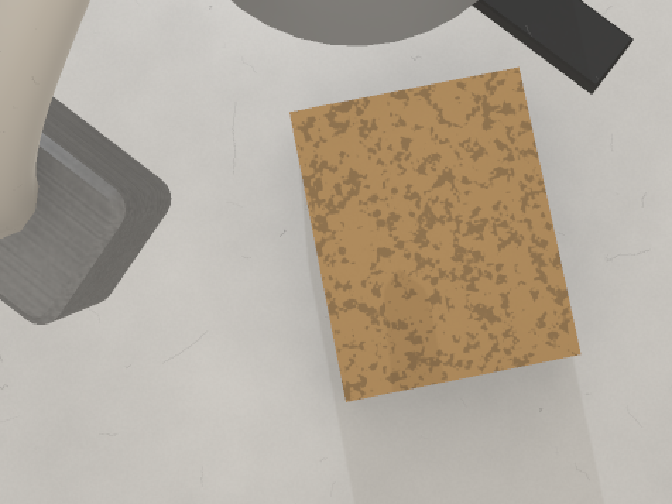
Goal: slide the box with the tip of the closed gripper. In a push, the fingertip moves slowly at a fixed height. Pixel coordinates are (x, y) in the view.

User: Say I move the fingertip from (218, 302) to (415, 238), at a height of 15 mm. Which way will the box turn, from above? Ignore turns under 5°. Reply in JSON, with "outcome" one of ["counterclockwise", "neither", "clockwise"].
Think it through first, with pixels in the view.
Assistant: In the view, it goes mostly right.
The center of mass is at (432, 236).
The push's line passes through the center of mass.
Pushing right, through the center of mass, slides it with almost no turn.
Answer: {"outcome": "neither"}
